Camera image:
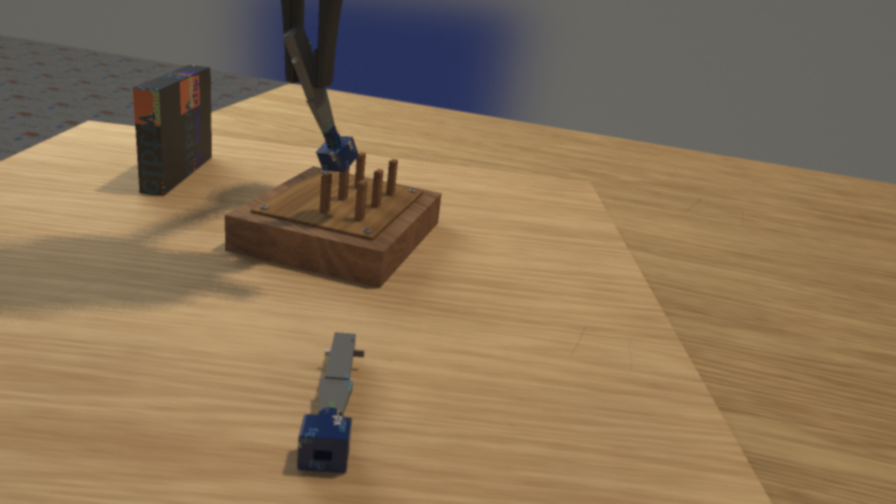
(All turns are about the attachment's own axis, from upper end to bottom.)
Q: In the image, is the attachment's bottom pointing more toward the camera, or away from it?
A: away
